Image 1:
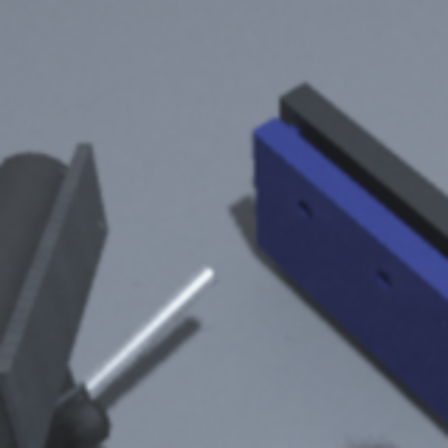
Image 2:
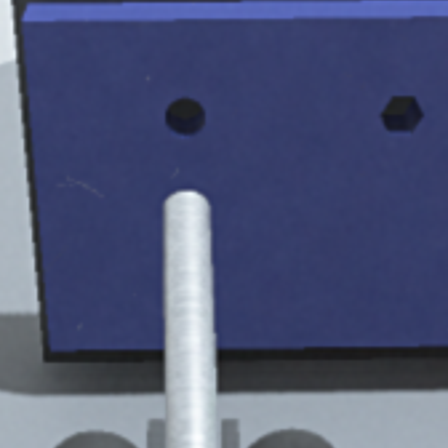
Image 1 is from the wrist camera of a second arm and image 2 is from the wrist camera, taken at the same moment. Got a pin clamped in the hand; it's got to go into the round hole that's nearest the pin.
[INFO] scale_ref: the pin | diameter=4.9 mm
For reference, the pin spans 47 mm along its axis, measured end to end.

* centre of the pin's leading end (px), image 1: (212,271)
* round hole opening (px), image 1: (305,210)
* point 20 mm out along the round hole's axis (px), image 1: (238,253)
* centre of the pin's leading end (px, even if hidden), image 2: (186,206)
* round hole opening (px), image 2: (185,118)
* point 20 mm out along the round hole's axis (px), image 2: (186,179)
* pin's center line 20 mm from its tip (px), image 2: (189,346)
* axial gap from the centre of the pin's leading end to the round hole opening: 28 mm
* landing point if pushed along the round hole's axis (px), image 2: (185,117)
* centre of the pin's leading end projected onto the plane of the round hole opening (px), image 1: (305,209)
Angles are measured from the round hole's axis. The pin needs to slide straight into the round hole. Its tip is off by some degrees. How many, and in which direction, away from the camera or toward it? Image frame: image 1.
16 degrees, toward the camera.
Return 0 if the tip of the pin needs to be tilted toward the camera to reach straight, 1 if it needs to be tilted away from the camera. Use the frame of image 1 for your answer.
1
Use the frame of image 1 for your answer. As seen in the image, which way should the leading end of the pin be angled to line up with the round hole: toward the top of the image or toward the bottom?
bottom
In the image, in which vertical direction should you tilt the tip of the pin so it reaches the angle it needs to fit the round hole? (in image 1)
Down
